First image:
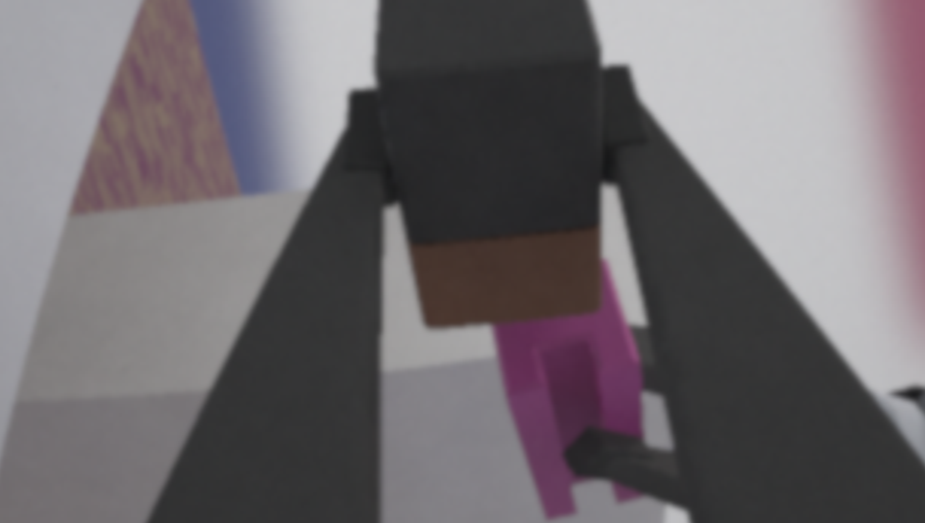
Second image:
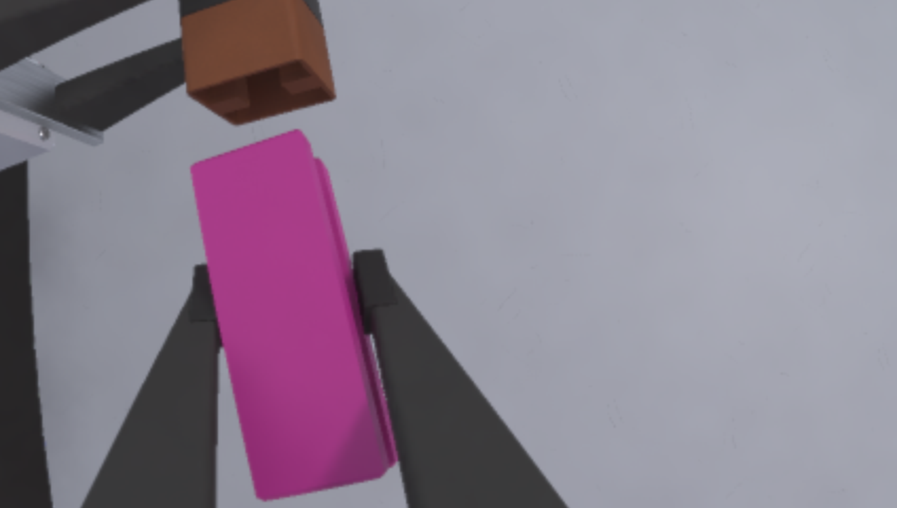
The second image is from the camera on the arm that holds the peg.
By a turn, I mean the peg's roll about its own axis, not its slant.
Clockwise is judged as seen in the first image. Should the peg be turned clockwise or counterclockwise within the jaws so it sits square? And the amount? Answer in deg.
15 degrees counterclockwise
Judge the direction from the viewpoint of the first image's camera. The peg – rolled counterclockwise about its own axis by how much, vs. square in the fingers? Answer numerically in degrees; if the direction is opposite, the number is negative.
-15
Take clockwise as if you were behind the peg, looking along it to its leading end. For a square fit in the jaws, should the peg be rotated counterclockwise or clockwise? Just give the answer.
Clockwise
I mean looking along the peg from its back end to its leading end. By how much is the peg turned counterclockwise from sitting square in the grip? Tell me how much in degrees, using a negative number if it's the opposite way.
+15
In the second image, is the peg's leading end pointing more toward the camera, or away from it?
Away
